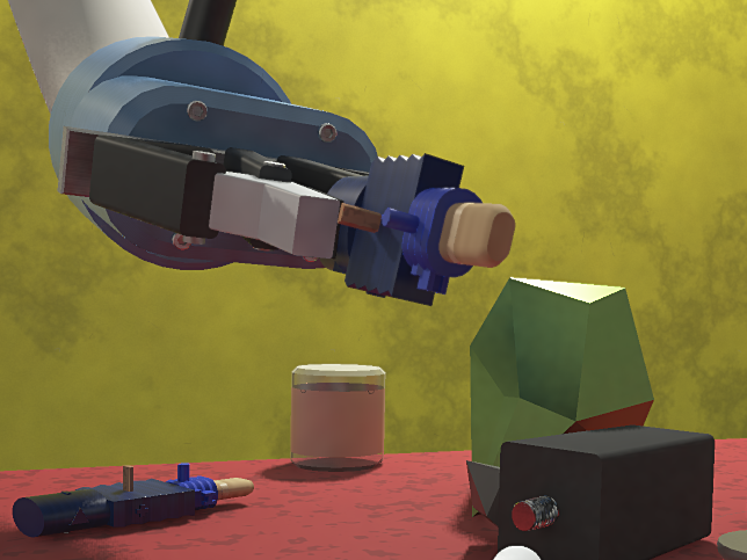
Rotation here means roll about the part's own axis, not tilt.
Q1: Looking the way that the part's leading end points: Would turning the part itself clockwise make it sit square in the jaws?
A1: yes
